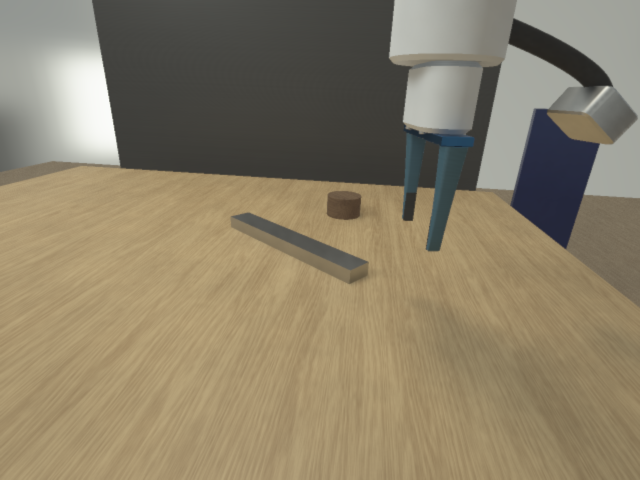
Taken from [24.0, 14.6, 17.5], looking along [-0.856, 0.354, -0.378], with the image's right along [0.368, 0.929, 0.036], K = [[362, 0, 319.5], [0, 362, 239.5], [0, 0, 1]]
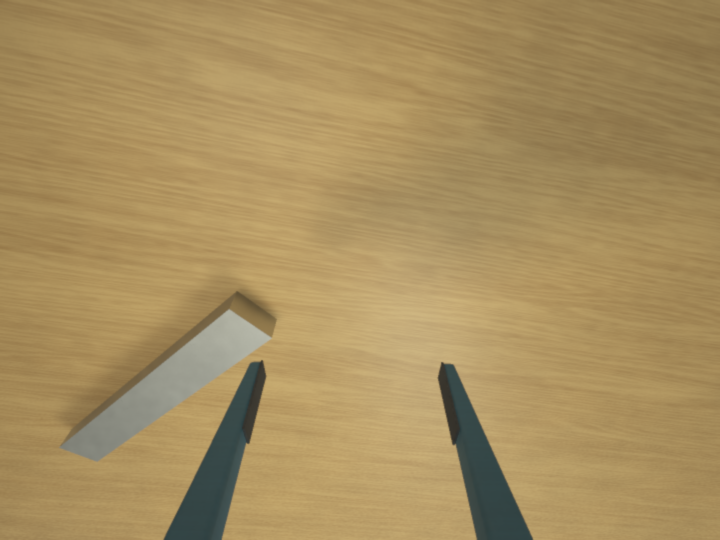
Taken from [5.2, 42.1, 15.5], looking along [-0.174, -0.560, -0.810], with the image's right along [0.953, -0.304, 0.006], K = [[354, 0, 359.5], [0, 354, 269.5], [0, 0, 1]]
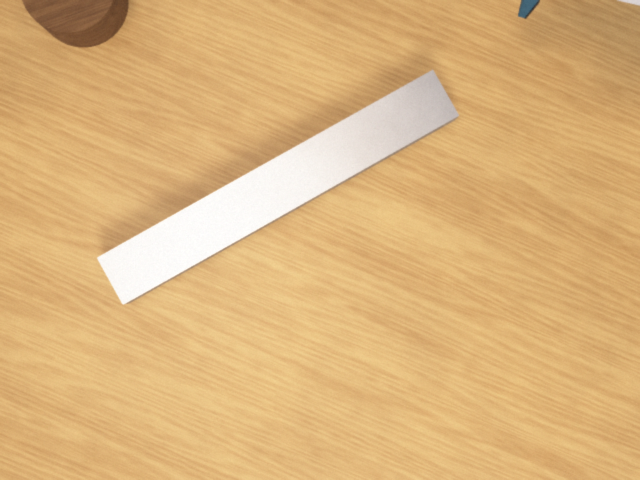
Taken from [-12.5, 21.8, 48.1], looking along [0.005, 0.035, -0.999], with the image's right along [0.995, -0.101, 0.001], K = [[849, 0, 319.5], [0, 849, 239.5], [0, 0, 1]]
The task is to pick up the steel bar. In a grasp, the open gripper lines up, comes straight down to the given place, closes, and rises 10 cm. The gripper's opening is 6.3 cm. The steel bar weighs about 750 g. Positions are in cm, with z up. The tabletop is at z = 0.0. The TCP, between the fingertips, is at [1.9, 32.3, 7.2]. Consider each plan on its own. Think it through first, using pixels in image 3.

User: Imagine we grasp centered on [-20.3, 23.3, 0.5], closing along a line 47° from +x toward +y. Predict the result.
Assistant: Open fingertips: [142, 301] and [212, 212]
Their height above the table: 0.5 cm
Way in: a finger hits the steel bar at [203, 206].
Answer: A finger hits the steel bar on the way in.

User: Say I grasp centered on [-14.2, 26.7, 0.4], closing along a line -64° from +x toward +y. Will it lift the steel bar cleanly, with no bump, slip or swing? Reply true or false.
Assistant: Open fingertips: [251, 137] and [309, 232]
Their height above the table: 0.4 cm
Way in: clear.
The fingers overlap it by 1.2 cm from their tips.
Width at the pads: 2.9 cm
Once gripped, the pads press on it head-on.
Weight: about 750 g
Center of mass: [279, 187], 0.1 cm horizontally from the middle of where it's gripped
The pads can hold that.
Answer: true

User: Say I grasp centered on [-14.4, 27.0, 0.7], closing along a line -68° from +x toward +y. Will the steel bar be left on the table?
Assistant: Open fingertips: [249, 131] and [302, 229]
Their height above the table: 0.7 cm
Way in: clear.
The fingers overlap it by 0.8 cm from their tips.
Width at the pads: 2.8 cm
Once gripped, the pads press on it head-on.
Weight: about 750 g
Center of mass: [279, 187], 0.0 cm horizontally from the middle of where it's gripped
The pads can hold that.
Answer: No.

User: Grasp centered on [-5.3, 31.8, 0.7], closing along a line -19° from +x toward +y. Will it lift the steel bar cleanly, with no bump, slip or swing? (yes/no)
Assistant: Open fingertips: [373, 67] and [483, 92]
Their height above the table: 0.7 cm
Way in: clear.
The fingers overlap it by 0.8 cm from their tips.
They meet a corner or a slope.
That's too steep for friction to hold.
Answer: no
